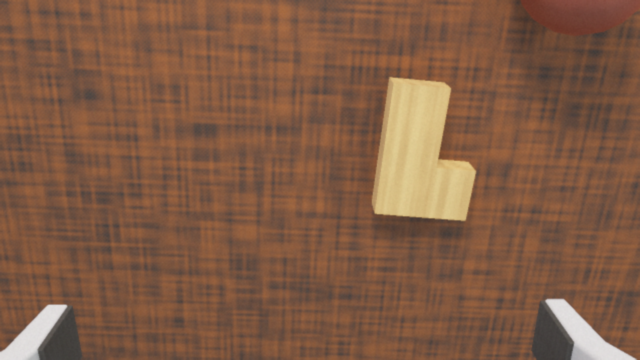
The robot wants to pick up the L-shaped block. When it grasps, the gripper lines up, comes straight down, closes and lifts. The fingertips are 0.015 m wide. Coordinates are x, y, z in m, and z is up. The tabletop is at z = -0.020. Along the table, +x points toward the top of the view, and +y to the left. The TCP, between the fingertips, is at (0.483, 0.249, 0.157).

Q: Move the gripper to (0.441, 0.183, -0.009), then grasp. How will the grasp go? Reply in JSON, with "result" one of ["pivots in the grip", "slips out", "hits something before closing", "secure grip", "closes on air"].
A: {"result": "secure grip"}

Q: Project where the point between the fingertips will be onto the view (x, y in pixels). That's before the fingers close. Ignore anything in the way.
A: (427, 202)

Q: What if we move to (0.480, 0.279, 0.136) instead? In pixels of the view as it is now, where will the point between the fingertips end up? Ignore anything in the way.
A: (202, 289)

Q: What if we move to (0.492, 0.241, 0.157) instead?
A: (340, 294)

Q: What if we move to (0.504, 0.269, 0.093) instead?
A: (249, 156)

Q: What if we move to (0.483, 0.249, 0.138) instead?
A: (308, 285)

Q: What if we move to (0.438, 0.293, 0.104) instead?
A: (185, 340)

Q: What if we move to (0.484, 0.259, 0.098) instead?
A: (279, 216)

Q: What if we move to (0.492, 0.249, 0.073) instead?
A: (307, 168)

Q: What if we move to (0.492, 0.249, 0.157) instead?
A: (308, 294)
